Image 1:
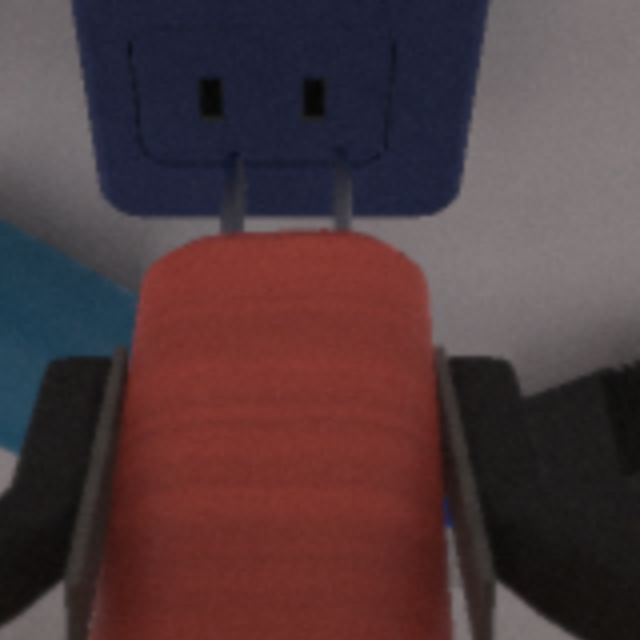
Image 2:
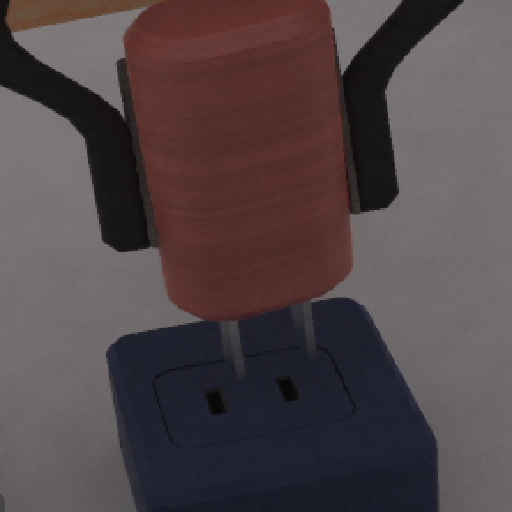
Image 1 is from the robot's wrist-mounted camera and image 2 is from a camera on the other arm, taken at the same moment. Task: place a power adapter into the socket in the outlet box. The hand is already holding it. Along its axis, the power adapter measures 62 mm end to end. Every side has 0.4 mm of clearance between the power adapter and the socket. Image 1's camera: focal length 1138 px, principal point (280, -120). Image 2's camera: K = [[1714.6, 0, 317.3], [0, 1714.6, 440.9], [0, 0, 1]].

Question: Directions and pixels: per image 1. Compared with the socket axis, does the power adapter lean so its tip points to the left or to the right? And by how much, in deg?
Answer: Right, 2°

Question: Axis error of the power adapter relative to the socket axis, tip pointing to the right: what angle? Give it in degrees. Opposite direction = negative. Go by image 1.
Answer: 2

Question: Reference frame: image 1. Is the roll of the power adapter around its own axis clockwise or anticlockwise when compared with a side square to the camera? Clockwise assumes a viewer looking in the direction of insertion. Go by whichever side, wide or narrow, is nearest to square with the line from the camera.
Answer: Anticlockwise

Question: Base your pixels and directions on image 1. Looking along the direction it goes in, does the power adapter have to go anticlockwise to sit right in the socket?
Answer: No

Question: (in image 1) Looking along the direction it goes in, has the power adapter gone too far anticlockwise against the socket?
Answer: Yes

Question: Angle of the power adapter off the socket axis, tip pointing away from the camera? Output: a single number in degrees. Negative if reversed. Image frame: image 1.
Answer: -1

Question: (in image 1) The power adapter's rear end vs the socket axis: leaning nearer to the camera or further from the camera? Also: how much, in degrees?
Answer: Further, 1°

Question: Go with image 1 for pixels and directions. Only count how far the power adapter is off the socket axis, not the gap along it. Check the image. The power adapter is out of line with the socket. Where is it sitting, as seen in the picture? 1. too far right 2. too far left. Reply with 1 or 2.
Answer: 1

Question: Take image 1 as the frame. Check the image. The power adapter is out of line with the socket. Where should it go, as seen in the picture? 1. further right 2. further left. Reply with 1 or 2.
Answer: 2

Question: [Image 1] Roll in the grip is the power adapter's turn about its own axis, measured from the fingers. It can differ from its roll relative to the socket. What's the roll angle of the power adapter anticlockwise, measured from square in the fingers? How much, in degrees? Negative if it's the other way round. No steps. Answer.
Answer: 8

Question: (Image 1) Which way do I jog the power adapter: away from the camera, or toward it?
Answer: toward
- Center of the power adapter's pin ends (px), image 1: (289, 163)
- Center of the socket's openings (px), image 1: (262, 99)
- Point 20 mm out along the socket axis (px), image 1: (260, 238)
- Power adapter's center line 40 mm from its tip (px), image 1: (276, 516)
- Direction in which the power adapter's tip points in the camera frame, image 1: [0.04, -0.62, 0.78]
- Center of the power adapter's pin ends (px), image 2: (271, 363)
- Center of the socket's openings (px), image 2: (252, 394)
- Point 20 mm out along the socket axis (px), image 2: (242, 293)
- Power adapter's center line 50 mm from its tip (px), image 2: (234, 86)
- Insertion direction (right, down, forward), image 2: [0.06, 0.82, 0.57]
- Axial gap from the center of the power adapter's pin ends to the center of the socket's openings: 7.5 mm
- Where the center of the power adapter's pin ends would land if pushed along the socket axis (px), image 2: (274, 400)
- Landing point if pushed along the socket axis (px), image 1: (289, 115)
